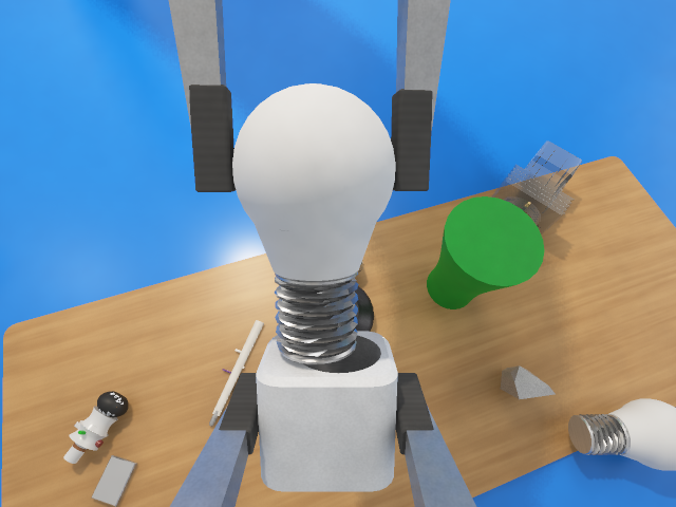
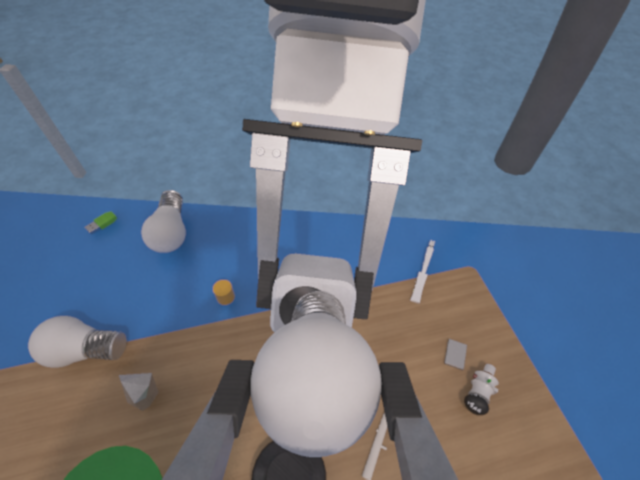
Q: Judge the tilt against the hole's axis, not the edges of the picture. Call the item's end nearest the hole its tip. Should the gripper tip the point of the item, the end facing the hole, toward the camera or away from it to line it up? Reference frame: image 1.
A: Toward the camera
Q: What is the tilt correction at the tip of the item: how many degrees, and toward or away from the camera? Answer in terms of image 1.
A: 2° toward the camera
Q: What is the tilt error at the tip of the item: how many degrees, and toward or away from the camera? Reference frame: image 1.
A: 2° away from the camera
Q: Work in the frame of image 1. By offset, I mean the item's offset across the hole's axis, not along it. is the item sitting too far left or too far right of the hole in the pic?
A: too far left
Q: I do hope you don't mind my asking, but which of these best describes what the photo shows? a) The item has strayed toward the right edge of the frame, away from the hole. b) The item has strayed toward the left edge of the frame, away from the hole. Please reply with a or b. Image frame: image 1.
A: b
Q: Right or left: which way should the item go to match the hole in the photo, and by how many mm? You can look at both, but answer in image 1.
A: Right, 6.8 mm
